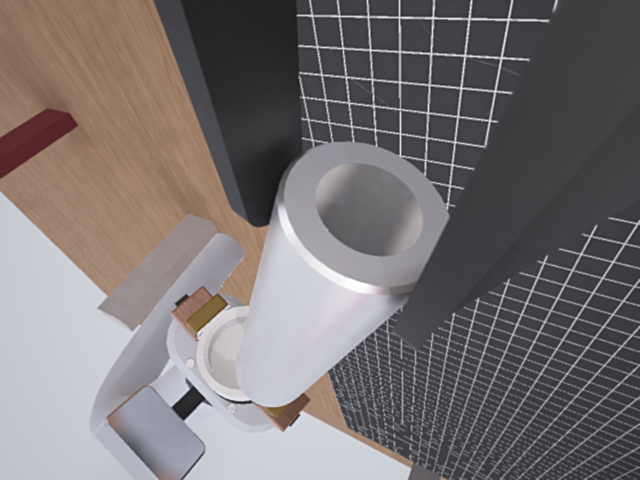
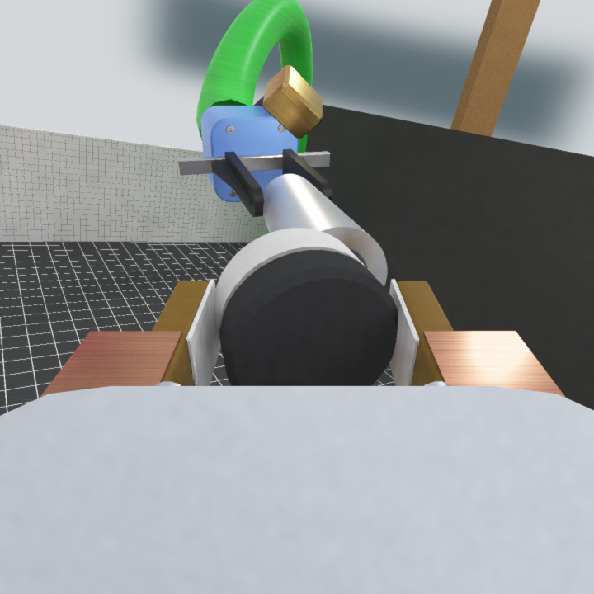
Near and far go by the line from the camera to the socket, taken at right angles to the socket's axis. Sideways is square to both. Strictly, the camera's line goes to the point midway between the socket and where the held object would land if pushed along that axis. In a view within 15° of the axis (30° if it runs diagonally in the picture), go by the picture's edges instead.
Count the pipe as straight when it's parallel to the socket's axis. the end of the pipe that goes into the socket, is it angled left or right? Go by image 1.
left

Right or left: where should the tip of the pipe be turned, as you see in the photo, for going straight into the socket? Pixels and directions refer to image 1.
right

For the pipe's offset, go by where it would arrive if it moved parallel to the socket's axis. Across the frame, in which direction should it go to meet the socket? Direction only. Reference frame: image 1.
left

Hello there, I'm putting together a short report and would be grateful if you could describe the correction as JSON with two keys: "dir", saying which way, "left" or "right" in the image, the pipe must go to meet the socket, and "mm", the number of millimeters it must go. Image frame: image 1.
{"dir": "left", "mm": 14.5}

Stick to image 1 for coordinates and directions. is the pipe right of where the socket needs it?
yes

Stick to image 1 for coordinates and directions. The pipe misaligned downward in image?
Yes

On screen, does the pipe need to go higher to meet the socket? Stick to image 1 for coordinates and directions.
Yes
